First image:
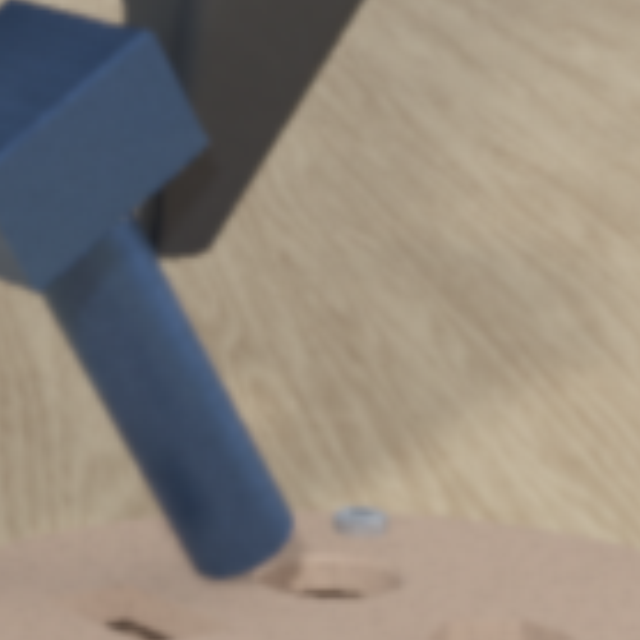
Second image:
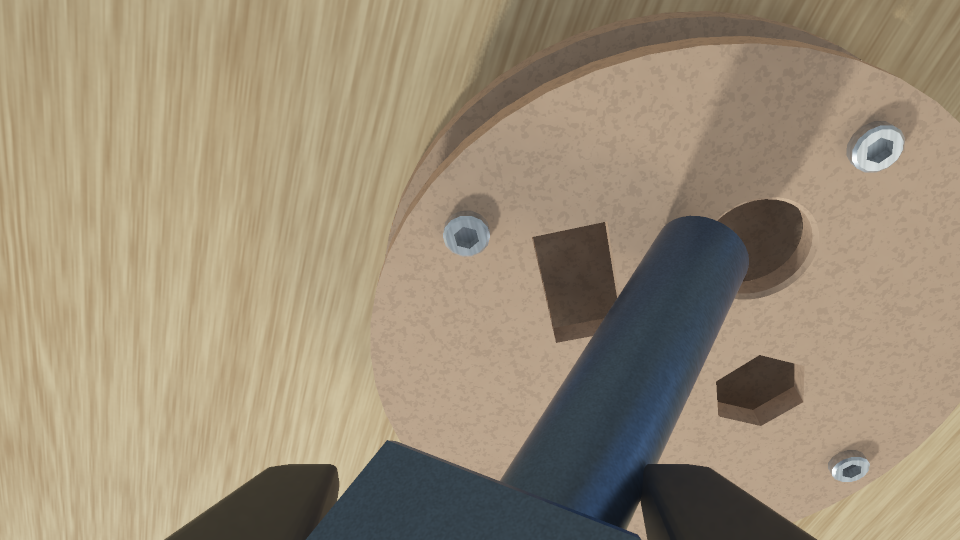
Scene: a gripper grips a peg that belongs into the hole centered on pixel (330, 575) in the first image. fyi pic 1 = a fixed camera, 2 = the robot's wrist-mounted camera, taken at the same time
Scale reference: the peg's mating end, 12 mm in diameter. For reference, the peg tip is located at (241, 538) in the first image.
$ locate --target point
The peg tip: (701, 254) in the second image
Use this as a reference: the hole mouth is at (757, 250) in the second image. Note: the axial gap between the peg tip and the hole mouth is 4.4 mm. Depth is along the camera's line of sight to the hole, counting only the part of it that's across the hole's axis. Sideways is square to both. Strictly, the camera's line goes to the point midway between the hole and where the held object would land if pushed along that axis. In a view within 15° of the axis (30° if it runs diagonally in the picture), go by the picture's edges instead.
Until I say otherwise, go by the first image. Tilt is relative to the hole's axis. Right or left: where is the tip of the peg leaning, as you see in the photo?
right
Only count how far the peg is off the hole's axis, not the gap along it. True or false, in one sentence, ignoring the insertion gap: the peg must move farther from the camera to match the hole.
True, it must move farther from the camera.
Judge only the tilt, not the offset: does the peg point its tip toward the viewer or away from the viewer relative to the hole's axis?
away
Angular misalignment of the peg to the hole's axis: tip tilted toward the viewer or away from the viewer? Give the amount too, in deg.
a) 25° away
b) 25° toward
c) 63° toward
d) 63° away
a
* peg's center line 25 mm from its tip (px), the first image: (144, 359)
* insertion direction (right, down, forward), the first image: [-0.03, 0.99, 0.15]
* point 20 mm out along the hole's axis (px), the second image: (821, 341)
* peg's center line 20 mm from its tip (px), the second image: (643, 358)
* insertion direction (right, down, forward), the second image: [0.00, -0.53, 0.85]
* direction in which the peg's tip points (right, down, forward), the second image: [0.53, -0.59, 0.61]
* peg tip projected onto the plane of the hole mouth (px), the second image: (691, 237)
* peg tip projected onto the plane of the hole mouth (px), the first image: (240, 579)
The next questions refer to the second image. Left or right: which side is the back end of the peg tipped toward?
Left
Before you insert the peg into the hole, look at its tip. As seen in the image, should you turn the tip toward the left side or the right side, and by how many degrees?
The left side, 32 degrees
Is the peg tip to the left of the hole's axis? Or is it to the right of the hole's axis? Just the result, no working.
left
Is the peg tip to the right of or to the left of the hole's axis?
left
